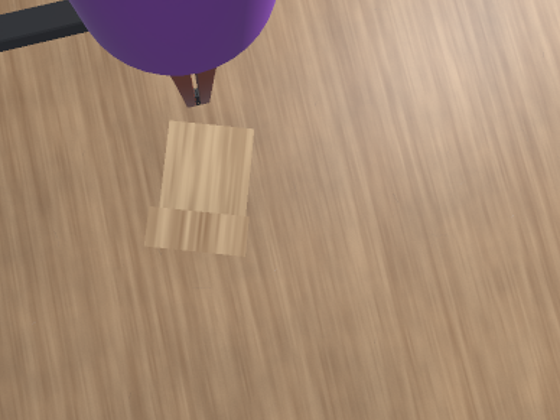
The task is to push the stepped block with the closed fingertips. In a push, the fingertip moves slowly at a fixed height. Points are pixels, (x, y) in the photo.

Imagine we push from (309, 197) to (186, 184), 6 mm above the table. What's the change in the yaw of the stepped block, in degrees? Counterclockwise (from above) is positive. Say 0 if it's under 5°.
46
